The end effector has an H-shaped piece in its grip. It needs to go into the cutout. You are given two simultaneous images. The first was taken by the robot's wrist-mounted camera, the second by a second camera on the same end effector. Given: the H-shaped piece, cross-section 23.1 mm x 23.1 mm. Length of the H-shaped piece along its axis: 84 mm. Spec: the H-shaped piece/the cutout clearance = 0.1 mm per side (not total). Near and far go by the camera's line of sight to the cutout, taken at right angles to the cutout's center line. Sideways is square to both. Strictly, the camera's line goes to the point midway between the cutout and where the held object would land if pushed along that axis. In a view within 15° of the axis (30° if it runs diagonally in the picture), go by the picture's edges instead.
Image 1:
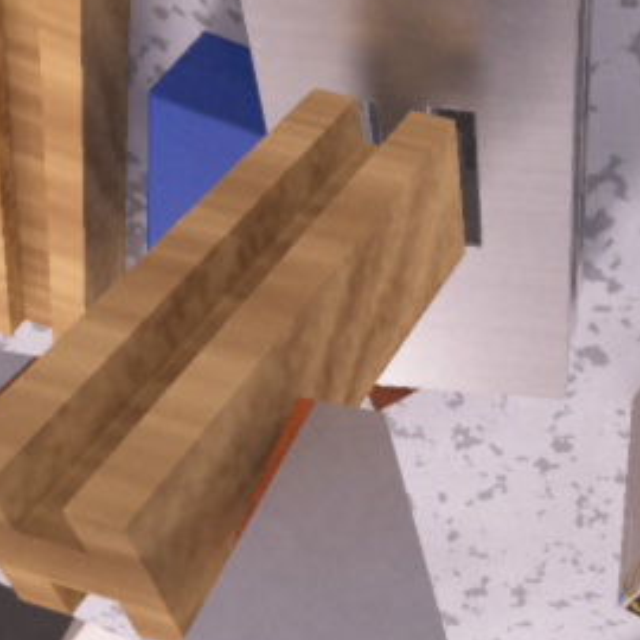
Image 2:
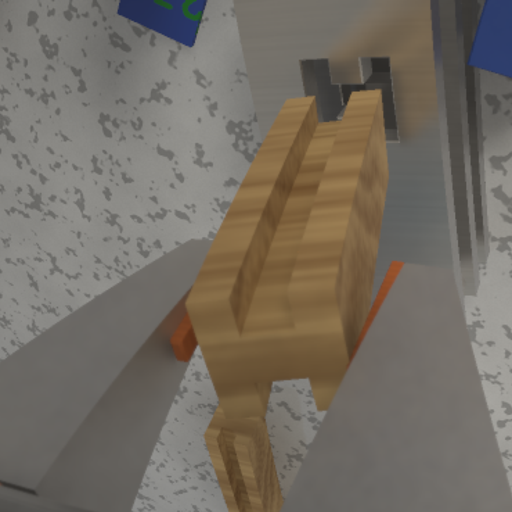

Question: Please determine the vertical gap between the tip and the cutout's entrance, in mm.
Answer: 10.1 mm
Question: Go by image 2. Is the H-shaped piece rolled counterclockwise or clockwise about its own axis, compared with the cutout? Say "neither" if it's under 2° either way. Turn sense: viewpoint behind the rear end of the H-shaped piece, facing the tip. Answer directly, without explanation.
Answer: neither
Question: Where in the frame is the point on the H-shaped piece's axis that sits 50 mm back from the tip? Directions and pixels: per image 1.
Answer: (229, 372)
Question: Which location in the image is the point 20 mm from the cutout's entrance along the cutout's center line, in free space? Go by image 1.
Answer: (384, 235)
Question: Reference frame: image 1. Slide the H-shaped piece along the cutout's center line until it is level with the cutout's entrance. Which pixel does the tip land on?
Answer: (405, 146)
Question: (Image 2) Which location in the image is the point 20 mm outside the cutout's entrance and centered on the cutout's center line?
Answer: (320, 139)
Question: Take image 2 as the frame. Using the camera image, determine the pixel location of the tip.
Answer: (338, 137)
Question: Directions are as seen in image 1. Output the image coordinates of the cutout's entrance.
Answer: (409, 176)
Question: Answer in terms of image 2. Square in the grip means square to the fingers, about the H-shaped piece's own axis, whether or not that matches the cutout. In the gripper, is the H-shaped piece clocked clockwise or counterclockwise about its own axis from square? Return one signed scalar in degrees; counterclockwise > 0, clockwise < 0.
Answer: 6
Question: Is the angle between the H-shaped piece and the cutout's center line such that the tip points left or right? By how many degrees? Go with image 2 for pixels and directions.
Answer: left, 7°
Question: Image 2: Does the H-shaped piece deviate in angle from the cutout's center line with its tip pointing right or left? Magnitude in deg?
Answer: left, 7°
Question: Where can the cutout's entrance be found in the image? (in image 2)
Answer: (349, 101)
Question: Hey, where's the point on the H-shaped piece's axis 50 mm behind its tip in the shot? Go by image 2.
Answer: (305, 241)
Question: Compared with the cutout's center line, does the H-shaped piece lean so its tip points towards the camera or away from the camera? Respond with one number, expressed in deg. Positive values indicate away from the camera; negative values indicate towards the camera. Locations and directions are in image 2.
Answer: 13
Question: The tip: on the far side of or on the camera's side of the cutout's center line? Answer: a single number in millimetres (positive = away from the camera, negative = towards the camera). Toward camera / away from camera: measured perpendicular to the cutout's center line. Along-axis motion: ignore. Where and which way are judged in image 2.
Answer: 3.7
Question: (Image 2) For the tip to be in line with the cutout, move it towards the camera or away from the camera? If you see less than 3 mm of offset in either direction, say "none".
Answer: towards
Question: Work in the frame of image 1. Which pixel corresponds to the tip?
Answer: (393, 174)
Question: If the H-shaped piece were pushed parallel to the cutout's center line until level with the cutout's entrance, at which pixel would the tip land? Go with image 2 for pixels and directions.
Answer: (352, 118)
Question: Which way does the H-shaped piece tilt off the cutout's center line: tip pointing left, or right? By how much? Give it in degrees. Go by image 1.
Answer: right, 10°
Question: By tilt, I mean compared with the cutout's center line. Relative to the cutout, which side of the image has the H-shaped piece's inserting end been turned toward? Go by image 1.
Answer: Right
